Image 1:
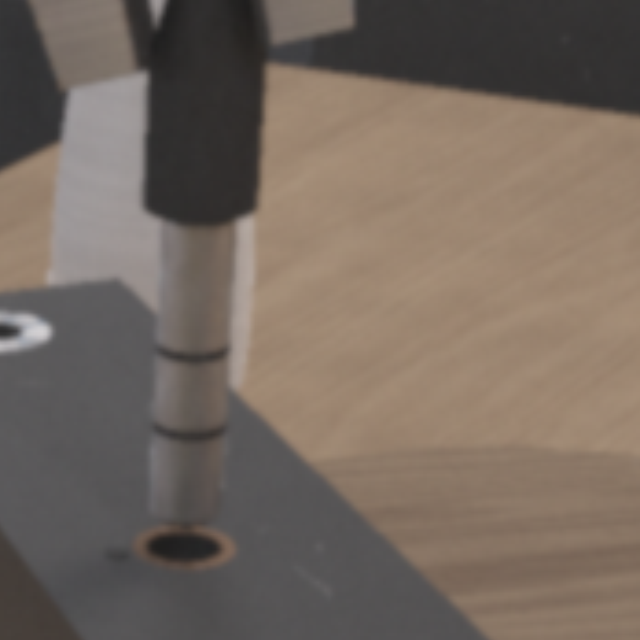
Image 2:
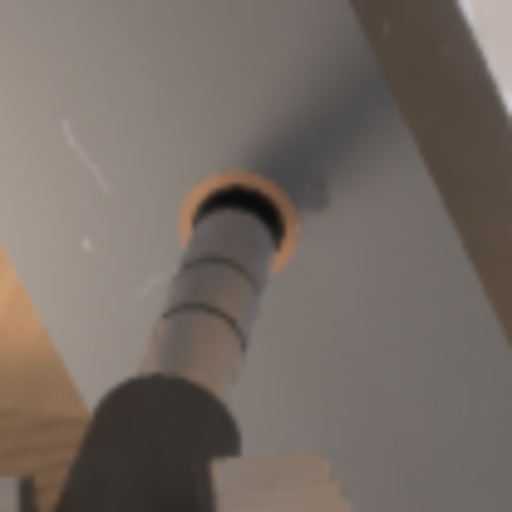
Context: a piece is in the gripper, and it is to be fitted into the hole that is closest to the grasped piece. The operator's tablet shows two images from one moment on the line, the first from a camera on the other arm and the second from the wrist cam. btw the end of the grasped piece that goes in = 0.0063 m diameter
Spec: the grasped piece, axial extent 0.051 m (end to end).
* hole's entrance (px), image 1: (183, 547)
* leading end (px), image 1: (185, 518)
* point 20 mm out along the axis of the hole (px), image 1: (193, 344)
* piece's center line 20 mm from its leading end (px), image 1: (194, 313)
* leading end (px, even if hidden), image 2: (233, 244)
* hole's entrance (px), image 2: (238, 227)
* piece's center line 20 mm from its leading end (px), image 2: (189, 369)
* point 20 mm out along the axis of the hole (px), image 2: (196, 347)
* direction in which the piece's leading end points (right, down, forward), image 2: [0.29, -0.45, 0.84]
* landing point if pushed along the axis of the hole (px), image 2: (238, 228)
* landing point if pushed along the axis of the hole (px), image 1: (183, 547)
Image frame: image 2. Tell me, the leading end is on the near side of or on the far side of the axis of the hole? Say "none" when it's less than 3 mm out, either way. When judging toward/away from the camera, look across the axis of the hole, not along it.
none
